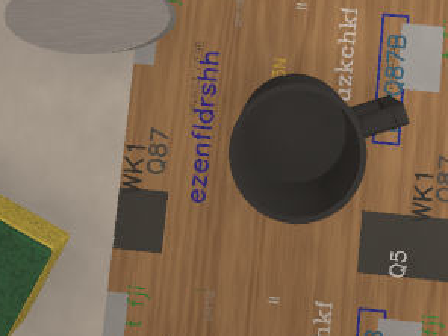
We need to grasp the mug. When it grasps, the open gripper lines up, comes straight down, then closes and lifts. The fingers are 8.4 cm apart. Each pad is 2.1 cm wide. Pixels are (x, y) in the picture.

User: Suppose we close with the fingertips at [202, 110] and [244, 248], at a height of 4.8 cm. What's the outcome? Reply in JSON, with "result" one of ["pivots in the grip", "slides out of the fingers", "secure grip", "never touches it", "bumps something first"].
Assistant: {"result": "slides out of the fingers"}
